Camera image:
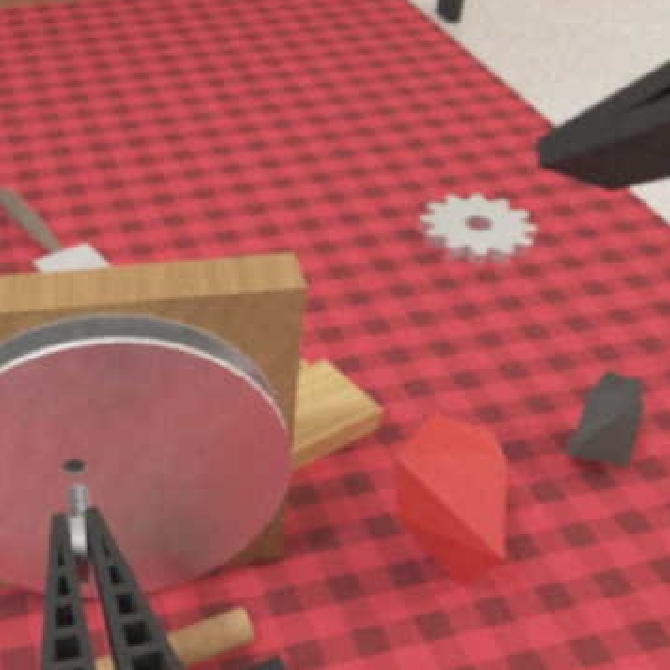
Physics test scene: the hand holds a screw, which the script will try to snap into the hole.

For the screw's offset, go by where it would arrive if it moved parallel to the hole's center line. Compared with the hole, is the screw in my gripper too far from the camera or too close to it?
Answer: It's too close to the camera.

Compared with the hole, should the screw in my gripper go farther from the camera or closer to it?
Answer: It should go farther from the camera.

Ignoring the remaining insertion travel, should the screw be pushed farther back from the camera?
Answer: Yes.
